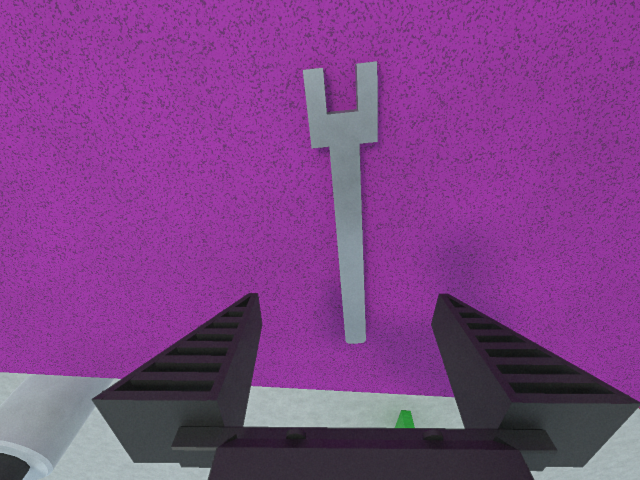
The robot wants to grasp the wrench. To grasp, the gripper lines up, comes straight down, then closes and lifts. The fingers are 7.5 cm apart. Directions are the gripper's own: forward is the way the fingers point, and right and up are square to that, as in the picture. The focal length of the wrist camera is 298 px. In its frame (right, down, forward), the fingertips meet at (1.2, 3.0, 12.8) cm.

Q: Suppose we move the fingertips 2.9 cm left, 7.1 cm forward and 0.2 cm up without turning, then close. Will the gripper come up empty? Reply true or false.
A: true

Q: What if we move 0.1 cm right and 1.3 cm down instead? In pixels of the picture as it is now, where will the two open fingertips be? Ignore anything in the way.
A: (266, 330) and (431, 331)

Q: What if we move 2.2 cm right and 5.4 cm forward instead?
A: (314, 244) and (442, 244)

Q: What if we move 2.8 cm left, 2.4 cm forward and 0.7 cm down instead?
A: (215, 286) and (361, 286)

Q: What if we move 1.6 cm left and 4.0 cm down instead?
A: (237, 368) and (387, 369)

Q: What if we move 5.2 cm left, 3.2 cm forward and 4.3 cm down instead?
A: (191, 323) and (315, 323)

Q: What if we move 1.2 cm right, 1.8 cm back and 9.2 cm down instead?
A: (294, 460) and (434, 461)

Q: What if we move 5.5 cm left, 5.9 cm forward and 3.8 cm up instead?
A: (171, 179) and (310, 178)
